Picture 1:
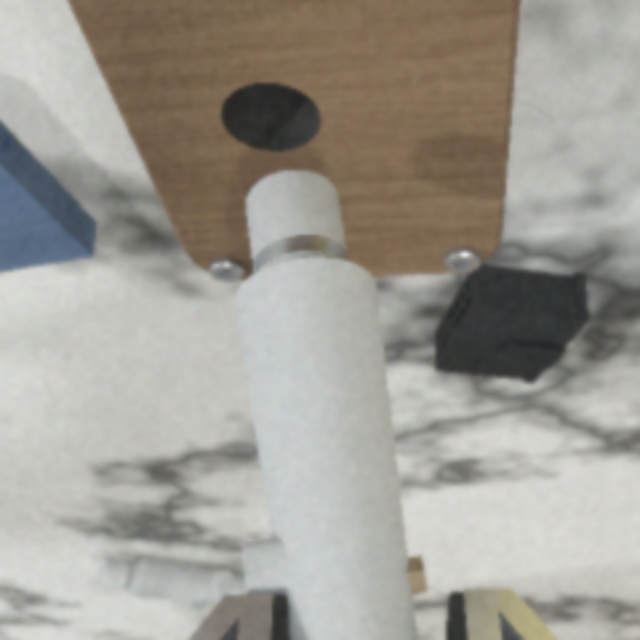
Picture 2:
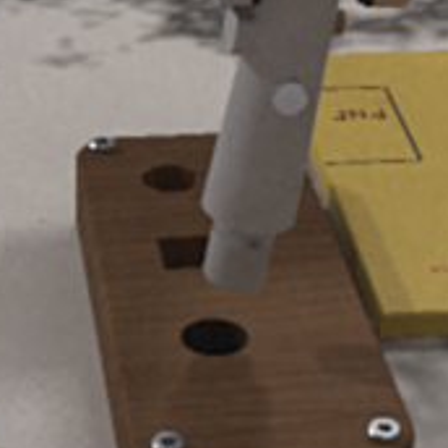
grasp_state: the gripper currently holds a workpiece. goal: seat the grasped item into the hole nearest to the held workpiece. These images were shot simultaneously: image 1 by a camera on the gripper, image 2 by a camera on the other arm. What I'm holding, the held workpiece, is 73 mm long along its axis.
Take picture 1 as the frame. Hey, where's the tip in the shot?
(291, 198)

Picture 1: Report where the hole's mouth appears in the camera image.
(271, 118)

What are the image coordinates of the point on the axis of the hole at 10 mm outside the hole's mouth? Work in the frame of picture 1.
(268, 194)

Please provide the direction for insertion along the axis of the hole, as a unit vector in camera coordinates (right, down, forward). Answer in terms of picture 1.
[0.00, -0.95, 0.32]

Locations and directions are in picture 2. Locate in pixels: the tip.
(233, 276)

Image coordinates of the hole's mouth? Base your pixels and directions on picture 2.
(214, 337)

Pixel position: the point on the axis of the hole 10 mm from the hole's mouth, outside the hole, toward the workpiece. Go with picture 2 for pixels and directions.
(217, 284)

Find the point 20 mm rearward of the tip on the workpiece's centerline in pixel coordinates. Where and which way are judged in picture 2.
(259, 164)

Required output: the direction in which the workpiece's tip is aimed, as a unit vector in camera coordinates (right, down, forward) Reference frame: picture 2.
[-0.16, 0.76, 0.63]

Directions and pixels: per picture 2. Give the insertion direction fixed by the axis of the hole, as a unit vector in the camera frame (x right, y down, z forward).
[-0.01, 0.77, 0.64]

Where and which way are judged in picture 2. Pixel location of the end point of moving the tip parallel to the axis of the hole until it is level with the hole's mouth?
(230, 334)

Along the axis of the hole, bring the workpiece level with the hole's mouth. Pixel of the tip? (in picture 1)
(294, 113)

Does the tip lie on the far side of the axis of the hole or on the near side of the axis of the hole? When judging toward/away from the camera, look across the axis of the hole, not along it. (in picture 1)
Near side

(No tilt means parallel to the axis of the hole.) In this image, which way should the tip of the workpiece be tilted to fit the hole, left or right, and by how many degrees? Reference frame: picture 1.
Right, 8 degrees

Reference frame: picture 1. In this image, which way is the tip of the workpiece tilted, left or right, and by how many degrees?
Left, 8 degrees
